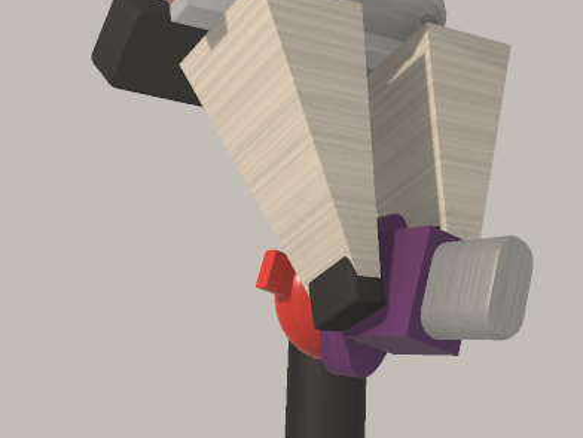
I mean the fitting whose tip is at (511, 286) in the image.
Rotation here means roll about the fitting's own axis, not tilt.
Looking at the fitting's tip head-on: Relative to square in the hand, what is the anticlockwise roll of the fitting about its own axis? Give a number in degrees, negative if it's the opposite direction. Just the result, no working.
-13
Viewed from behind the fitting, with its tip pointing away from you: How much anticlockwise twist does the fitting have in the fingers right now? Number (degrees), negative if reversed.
13
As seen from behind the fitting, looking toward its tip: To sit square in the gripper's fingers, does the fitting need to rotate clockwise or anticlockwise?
clockwise
